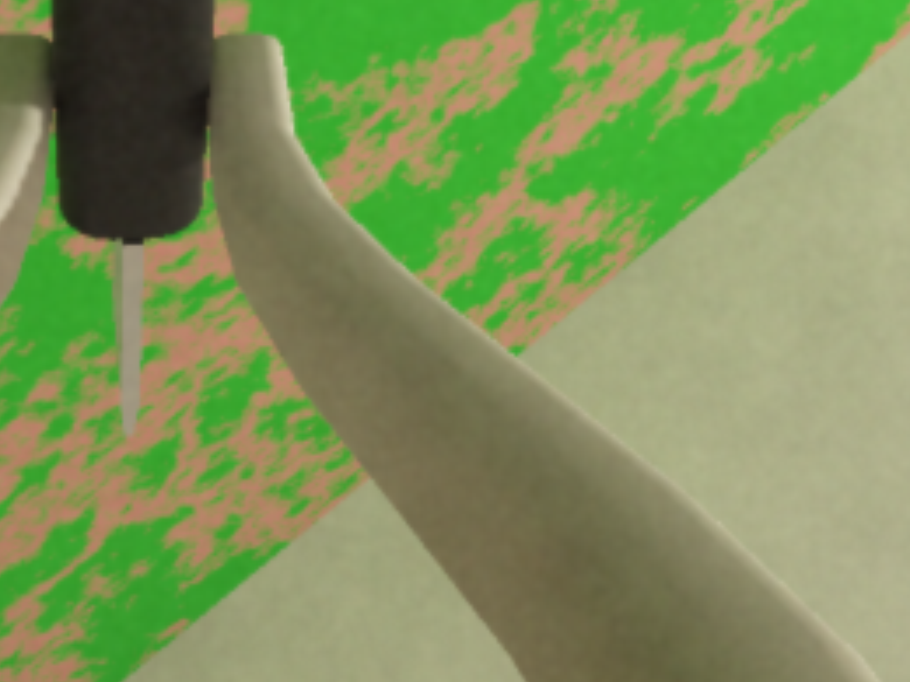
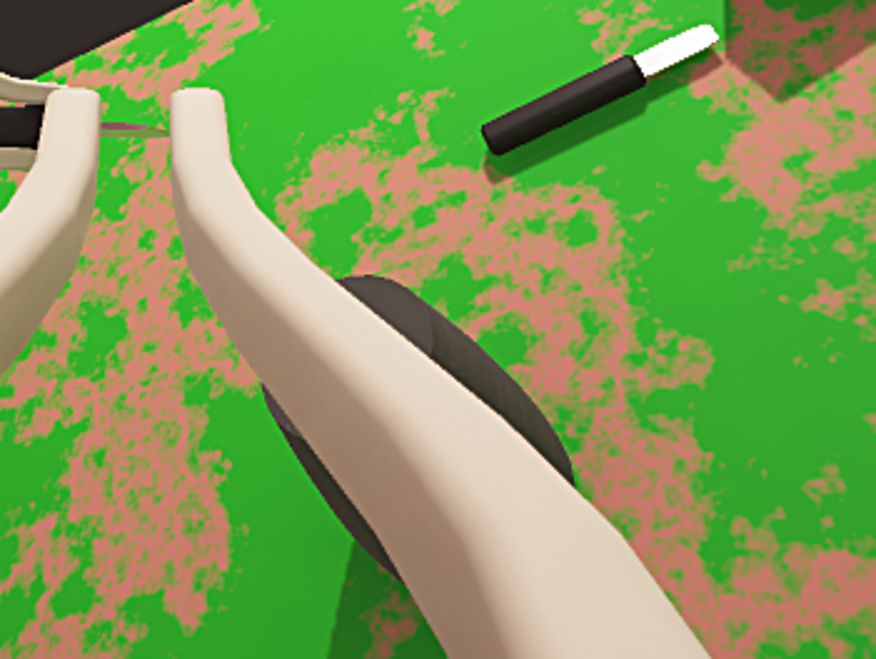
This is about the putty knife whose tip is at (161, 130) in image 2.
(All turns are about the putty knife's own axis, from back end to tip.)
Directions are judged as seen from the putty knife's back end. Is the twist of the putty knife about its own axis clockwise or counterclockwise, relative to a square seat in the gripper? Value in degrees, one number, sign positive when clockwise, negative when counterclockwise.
-5
